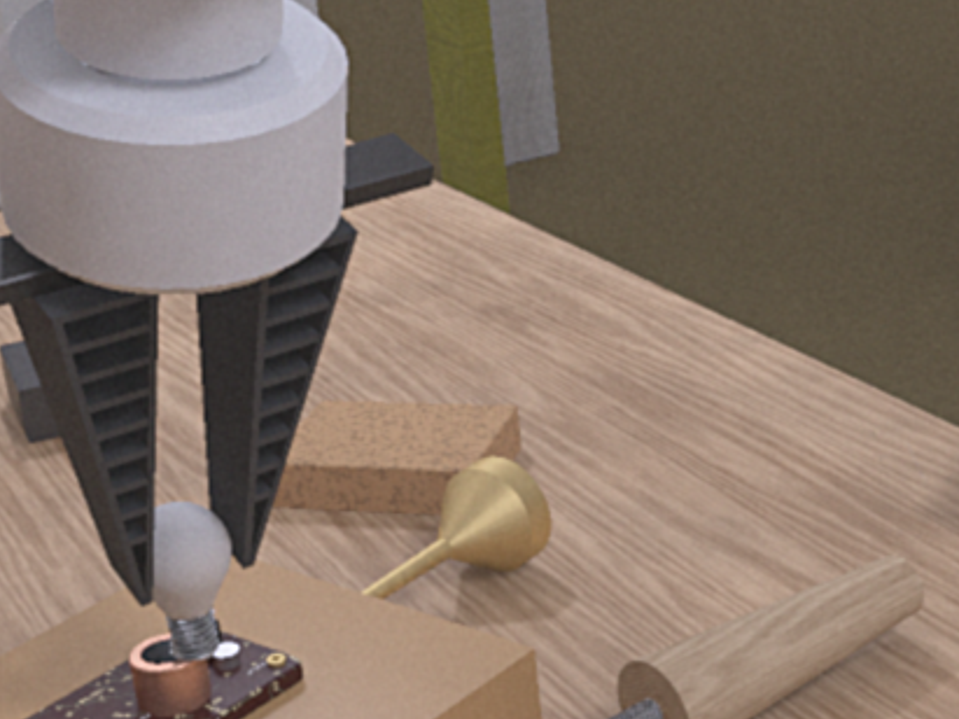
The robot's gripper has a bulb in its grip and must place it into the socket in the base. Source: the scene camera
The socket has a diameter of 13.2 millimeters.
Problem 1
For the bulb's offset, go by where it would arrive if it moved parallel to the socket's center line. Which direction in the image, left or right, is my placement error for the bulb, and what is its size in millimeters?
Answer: Right, 7.2 mm
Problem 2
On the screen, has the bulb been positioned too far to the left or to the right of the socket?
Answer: It has been positioned too far to the right.
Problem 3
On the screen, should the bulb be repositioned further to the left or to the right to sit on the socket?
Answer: It should be repositioned further to the left.
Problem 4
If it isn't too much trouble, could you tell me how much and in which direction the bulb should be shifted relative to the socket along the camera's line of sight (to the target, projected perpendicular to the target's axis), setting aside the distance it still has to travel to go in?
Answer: 2.8 mm away from the camera
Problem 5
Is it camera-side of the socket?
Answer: Yes.
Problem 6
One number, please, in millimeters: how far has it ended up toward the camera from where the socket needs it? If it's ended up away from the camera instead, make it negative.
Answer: +2.8 mm
